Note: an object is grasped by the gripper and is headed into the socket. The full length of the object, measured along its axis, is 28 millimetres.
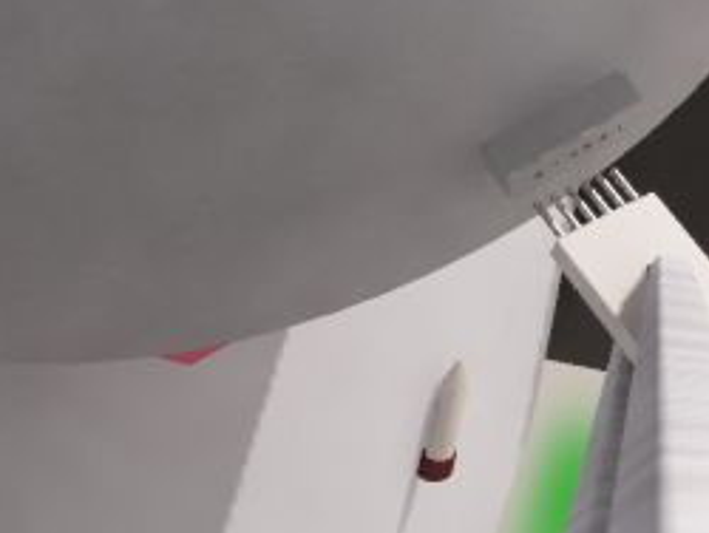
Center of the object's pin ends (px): (575, 185)
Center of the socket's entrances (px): (579, 151)
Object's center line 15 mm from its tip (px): (644, 271)
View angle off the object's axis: 70°
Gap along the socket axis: 4.0 mm
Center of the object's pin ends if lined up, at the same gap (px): (596, 173)
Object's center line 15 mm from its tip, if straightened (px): (642, 273)
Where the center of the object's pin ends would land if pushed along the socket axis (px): (558, 163)
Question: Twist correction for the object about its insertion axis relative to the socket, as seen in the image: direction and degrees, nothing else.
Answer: counterclockwise 21°
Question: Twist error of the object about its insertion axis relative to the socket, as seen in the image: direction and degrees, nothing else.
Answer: clockwise 21°
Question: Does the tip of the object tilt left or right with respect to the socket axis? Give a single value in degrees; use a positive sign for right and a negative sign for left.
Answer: -1
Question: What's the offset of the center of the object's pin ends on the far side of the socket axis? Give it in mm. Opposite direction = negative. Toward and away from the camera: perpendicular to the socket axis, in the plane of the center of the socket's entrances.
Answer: -0.9
